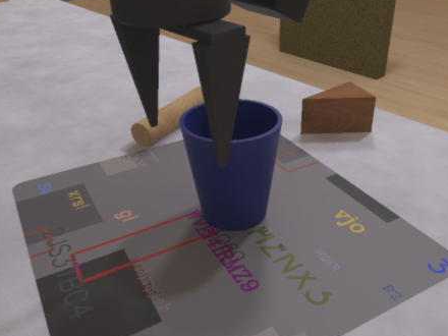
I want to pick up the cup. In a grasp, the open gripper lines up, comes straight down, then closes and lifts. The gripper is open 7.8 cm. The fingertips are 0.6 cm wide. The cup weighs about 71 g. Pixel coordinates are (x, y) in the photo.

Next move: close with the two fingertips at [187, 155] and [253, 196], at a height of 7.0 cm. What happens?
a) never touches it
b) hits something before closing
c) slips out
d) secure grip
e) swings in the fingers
b
